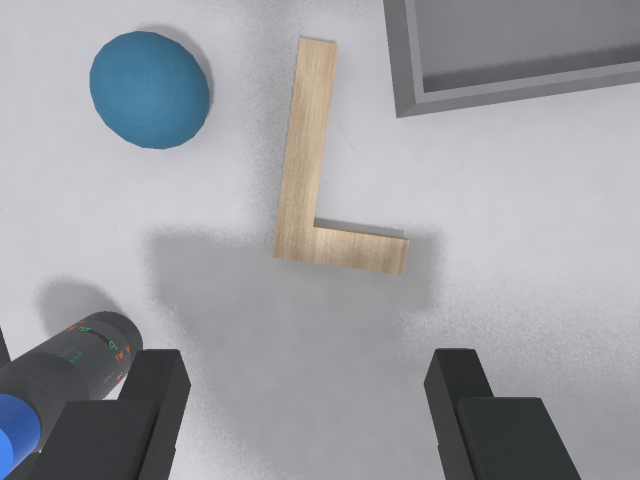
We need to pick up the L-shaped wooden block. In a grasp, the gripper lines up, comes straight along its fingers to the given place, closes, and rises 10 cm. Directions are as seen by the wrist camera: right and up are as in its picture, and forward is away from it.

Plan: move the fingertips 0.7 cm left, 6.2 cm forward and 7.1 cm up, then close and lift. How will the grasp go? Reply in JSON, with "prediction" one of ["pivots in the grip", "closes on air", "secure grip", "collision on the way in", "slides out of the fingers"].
{"prediction": "secure grip"}

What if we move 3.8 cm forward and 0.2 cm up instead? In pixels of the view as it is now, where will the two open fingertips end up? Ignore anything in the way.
(216, 332) and (404, 331)

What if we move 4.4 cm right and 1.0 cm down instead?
(311, 393) and (550, 391)

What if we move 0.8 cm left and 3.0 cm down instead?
(164, 448) and (405, 446)

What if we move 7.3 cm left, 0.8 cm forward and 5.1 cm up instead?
(1, 221) and (230, 222)

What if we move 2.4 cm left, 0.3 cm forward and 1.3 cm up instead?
(122, 324) and (359, 324)

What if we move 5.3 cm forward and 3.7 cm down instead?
(224, 403) and (397, 402)

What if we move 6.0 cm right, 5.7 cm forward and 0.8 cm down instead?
(345, 343) and (513, 343)

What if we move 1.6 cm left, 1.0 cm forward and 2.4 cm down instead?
(154, 419) and (379, 417)
